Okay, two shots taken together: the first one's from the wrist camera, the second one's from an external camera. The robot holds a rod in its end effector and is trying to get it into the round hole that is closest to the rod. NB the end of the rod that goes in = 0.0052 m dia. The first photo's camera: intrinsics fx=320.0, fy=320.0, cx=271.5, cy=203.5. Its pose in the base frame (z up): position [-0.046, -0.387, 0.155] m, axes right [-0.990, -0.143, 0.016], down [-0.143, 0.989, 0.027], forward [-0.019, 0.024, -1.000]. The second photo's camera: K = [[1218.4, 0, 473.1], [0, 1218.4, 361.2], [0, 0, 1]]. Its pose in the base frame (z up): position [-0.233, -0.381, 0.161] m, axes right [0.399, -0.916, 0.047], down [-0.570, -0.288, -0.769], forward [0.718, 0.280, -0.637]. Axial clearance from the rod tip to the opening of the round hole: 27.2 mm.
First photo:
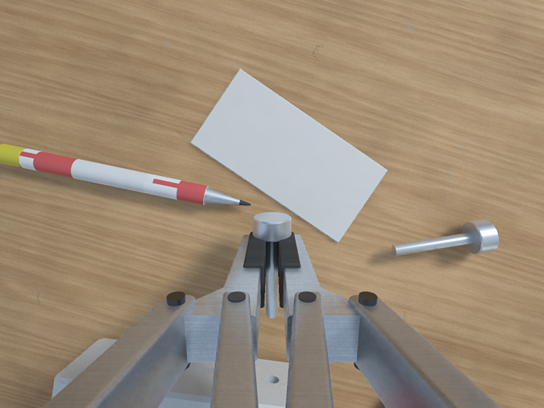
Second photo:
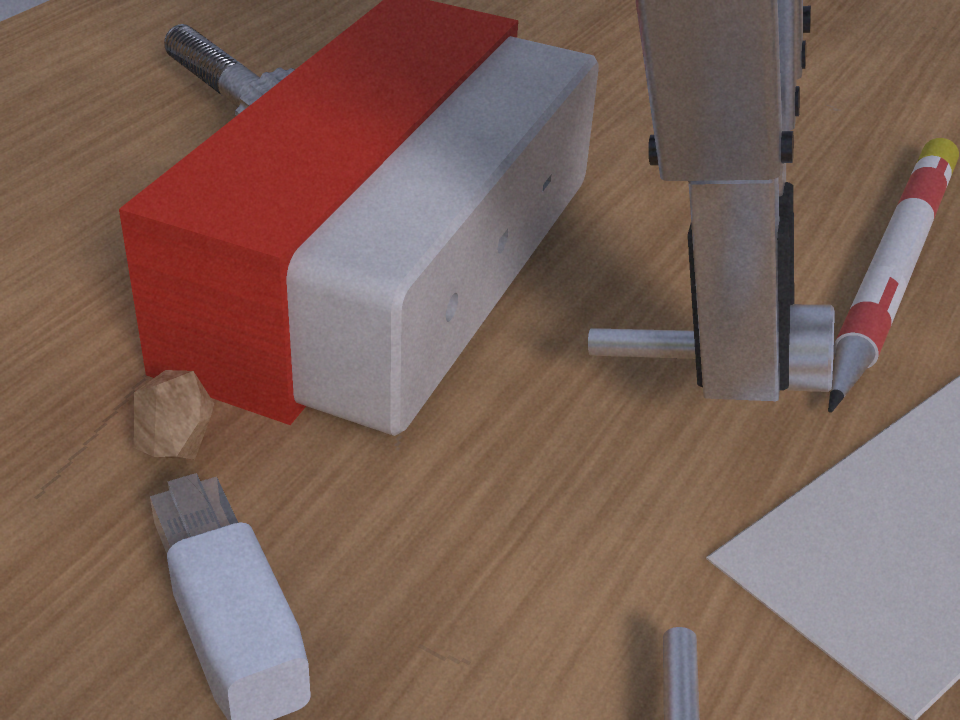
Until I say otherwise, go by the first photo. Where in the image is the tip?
(272,314)

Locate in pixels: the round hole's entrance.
(272,379)

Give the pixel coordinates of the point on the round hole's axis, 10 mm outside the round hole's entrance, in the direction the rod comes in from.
(275,356)

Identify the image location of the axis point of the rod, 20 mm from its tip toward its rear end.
(272,272)

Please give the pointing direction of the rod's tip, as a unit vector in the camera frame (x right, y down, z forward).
[0.00, 0.97, 0.24]

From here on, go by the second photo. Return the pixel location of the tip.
(590,341)

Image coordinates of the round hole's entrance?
(452,307)

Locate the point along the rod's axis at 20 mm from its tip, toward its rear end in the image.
(696,344)

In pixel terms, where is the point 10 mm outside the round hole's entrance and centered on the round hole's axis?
(499,321)

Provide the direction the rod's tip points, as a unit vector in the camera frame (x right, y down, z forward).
[-0.95, -0.03, 0.30]

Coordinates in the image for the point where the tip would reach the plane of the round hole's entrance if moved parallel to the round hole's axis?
(460,302)

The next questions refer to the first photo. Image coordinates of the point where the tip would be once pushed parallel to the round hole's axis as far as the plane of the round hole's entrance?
(263,375)

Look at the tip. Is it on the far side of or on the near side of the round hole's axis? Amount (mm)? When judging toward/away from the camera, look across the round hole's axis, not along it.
1 mm to the far side

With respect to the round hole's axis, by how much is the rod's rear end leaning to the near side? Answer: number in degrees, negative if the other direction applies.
13.2

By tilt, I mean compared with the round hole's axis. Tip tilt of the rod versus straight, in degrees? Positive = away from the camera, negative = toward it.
+13.2°

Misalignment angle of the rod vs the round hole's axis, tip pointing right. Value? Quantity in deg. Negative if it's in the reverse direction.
7.2

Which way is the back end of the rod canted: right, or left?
It's canted left.

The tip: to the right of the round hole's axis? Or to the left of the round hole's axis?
Left

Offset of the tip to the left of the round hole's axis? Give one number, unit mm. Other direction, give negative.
4

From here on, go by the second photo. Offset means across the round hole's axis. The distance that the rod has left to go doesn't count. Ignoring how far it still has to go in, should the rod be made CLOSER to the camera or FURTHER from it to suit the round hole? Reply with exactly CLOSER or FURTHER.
CLOSER
